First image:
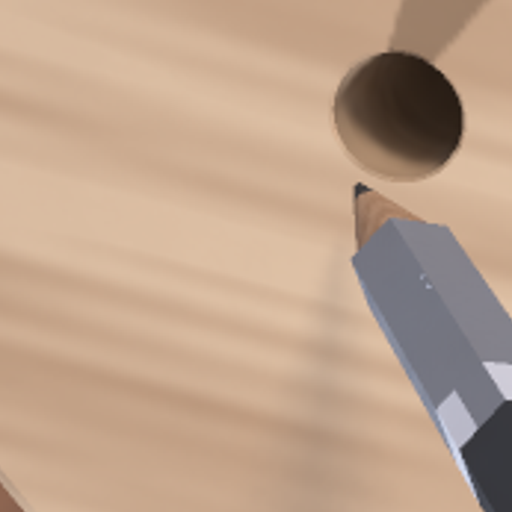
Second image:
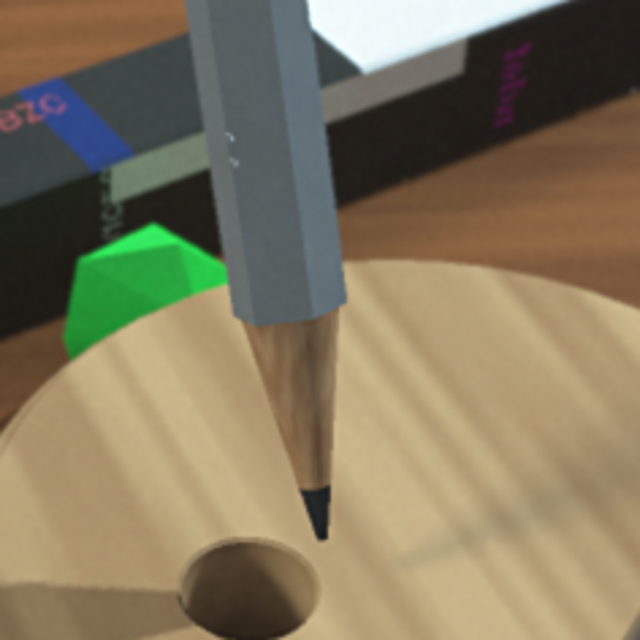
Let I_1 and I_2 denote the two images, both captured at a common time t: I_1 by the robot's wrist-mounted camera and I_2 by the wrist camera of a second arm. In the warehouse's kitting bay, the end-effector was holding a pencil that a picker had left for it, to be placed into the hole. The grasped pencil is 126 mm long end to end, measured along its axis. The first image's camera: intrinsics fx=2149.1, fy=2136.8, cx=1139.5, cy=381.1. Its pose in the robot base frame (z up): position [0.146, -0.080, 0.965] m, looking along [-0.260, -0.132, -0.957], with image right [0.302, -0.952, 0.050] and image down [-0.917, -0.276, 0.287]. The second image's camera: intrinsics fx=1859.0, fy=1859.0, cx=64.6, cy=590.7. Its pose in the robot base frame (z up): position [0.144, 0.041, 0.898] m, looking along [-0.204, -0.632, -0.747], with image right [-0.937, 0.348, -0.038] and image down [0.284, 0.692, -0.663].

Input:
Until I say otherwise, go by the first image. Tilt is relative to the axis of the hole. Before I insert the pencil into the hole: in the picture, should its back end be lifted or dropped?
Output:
Lifted

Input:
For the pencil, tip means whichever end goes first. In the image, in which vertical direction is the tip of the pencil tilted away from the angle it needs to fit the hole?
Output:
Up

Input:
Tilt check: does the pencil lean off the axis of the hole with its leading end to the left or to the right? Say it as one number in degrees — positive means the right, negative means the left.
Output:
-26

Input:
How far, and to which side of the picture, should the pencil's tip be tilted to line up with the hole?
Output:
26° to the right

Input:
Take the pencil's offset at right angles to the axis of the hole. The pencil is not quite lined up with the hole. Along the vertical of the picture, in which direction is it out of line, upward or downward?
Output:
Downward

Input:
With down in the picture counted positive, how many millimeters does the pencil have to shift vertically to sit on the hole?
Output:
-5 mm
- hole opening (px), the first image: [397, 116]
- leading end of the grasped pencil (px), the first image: [359, 187]
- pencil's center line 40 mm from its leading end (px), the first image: [488, 395]
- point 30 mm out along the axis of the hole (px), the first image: [267, 193]
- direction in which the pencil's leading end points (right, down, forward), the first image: [-0.49, -0.40, 0.78]
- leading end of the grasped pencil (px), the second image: [322, 539]
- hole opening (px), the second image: [248, 588]
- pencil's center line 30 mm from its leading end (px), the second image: [263, 123]
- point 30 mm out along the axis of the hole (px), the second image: [266, 266]
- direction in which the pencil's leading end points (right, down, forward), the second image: [0.18, 0.92, 0.36]
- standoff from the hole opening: 4 mm
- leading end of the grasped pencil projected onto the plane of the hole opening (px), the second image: [319, 575]
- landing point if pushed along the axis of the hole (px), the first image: [373, 178]

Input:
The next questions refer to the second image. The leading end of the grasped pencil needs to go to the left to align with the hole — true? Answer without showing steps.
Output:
yes

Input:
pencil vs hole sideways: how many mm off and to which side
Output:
5 mm, right
